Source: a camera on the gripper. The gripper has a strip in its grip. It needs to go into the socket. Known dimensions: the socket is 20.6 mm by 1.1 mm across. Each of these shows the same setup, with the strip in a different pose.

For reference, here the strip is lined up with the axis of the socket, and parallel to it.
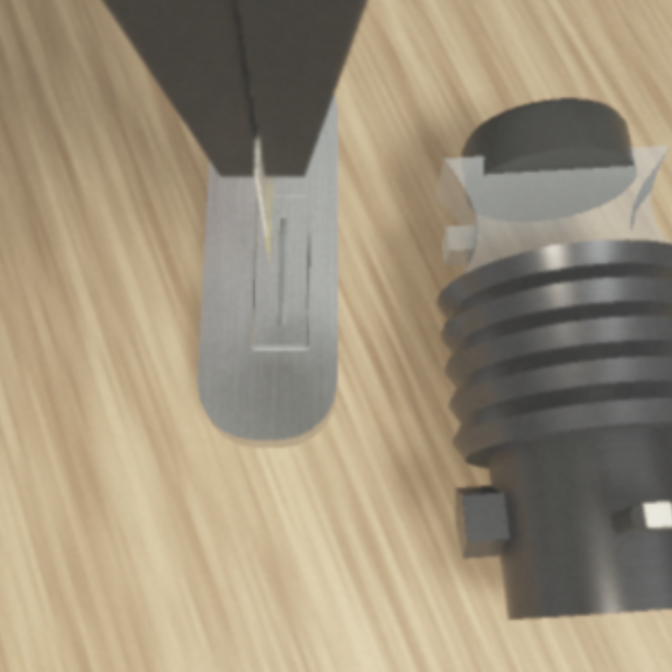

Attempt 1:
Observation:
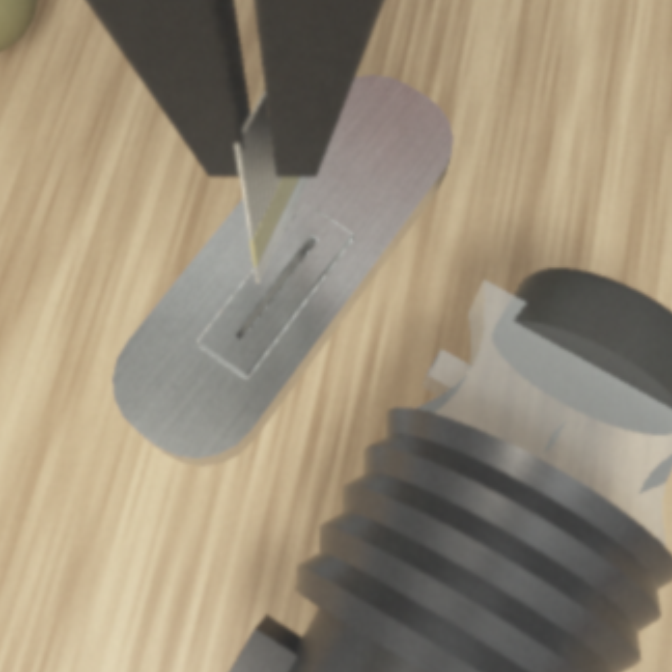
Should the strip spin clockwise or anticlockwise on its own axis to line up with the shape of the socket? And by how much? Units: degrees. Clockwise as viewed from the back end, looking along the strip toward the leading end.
clockwise, 16.3 deg

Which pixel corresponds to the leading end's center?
(282, 230)

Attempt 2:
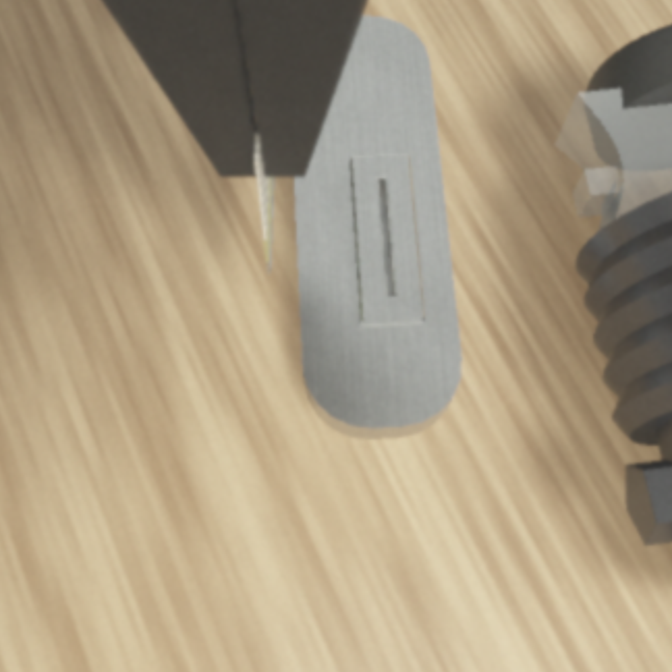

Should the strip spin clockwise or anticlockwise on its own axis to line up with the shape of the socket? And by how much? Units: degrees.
anticlockwise, 3.3 deg

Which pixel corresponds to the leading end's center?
(271, 216)

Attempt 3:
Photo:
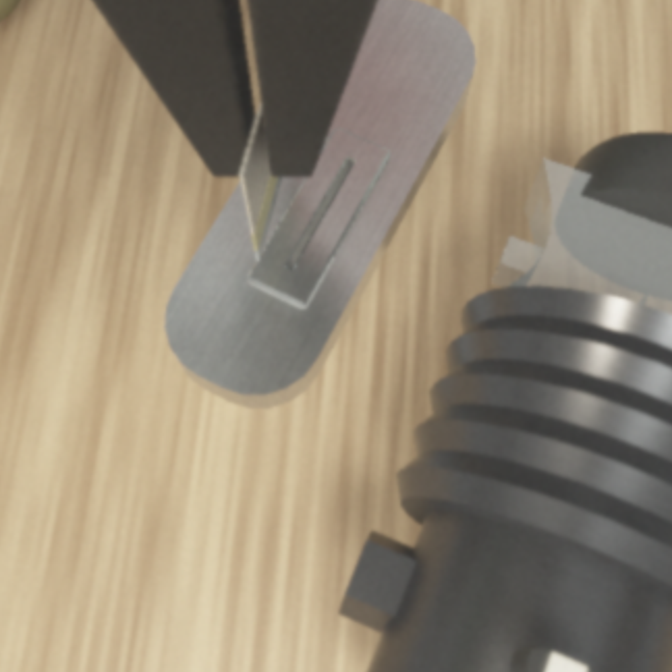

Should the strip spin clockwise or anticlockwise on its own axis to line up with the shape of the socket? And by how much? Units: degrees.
clockwise, 14.5 deg

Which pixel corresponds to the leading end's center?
(274, 200)

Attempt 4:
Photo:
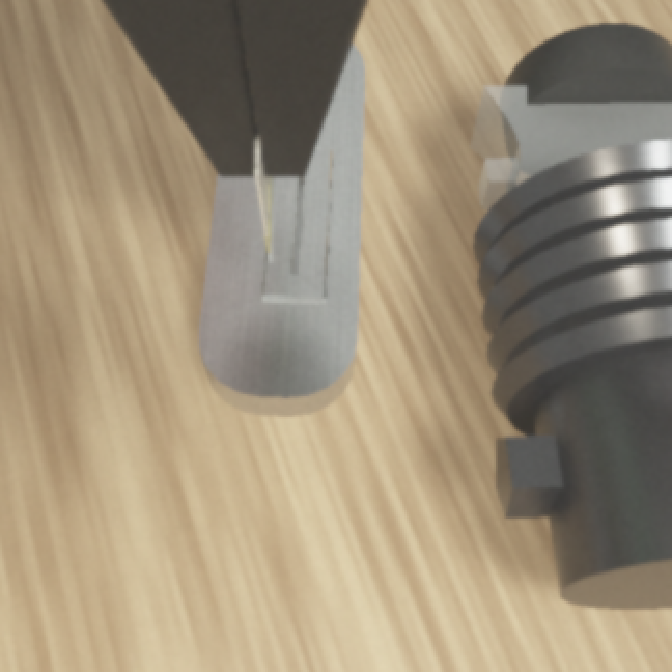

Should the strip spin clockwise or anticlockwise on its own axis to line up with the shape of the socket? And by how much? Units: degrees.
clockwise, 2.0 deg

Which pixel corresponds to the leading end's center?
(272, 200)

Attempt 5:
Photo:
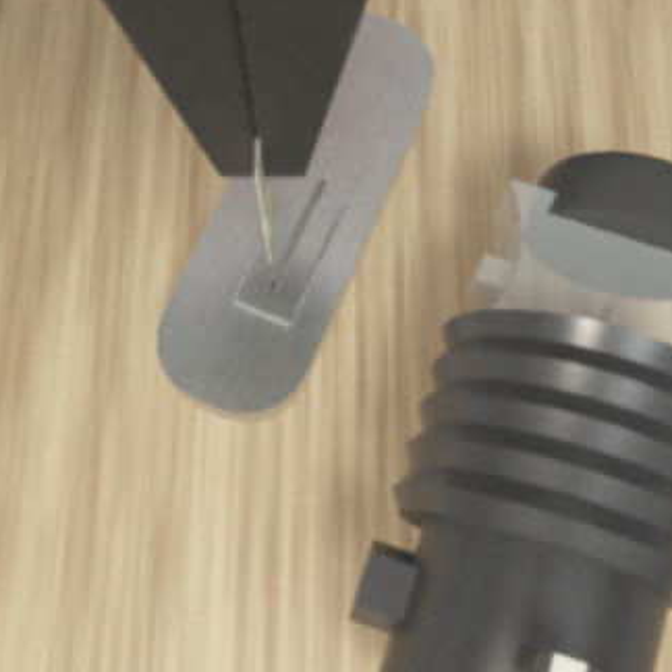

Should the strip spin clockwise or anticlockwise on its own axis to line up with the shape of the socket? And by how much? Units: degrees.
clockwise, 22.7 deg

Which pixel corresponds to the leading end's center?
(272, 200)

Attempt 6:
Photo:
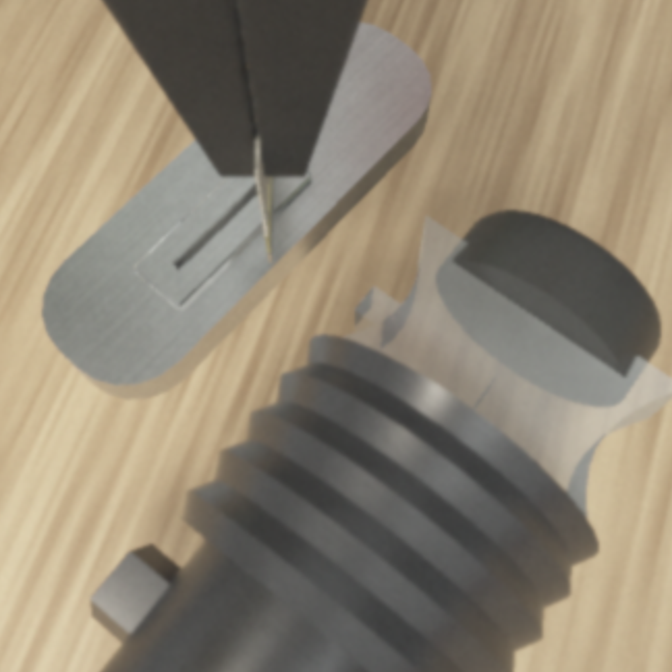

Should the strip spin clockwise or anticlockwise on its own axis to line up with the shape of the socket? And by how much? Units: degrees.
clockwise, 41.5 deg

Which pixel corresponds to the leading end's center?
(272, 200)

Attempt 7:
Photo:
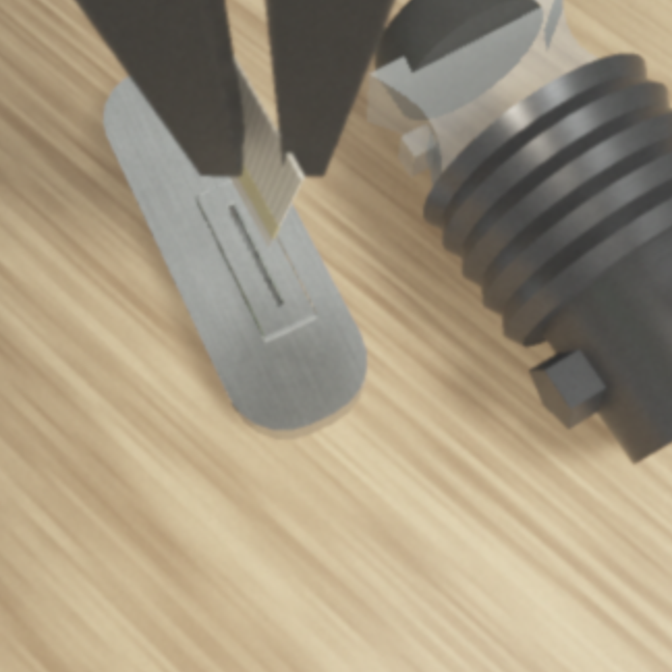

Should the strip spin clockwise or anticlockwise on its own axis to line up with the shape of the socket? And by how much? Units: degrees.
clockwise, 4.0 deg

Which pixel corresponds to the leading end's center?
(238, 189)
